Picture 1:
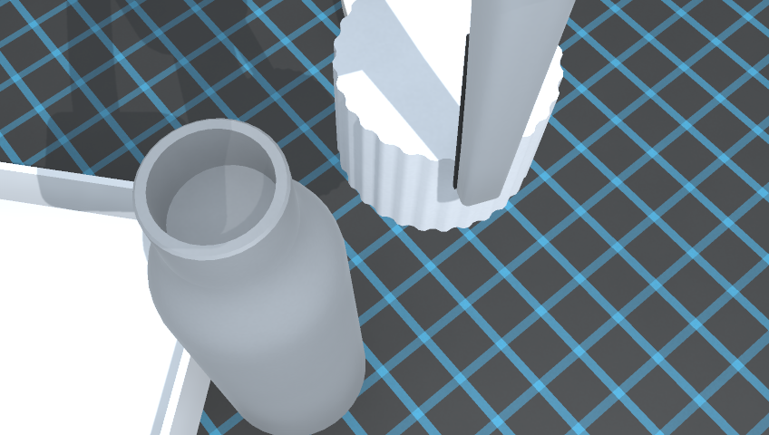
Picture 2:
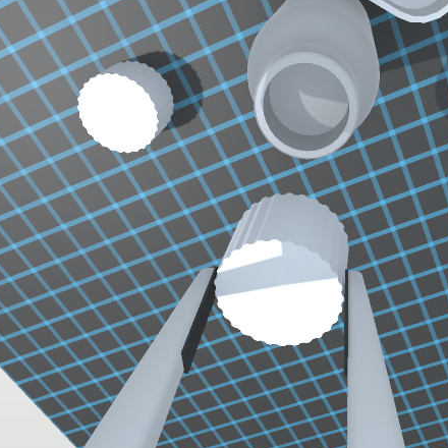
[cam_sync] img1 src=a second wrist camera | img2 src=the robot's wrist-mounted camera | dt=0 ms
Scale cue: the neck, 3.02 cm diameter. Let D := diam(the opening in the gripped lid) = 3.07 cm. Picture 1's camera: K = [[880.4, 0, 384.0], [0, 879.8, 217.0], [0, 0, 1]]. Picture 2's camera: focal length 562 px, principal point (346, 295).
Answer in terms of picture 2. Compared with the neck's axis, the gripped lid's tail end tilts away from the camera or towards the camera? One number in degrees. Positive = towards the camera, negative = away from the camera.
-2.8
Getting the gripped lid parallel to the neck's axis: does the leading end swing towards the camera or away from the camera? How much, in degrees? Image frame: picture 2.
away, 2.8 degrees
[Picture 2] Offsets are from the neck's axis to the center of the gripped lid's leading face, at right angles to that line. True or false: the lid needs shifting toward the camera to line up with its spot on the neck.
True
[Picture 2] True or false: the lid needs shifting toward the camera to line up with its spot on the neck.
True
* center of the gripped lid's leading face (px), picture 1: (434, 141)
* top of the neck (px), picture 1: (210, 185)
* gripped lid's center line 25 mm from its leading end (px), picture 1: (446, 70)
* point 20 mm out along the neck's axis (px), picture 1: (186, 132)
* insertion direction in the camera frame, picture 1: [0.03, 0.42, 0.91]
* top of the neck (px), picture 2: (306, 108)
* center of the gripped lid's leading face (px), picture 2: (292, 245)
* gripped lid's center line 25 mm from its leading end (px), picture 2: (280, 288)
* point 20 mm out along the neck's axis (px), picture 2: (301, 129)
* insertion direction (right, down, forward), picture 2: [0.00, -0.54, 0.84]
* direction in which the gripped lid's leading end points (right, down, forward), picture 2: [0.06, -0.58, 0.82]
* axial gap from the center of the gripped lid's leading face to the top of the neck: 2.6 mm
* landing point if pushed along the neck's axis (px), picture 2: (293, 241)
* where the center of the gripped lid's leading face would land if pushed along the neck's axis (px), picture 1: (434, 148)
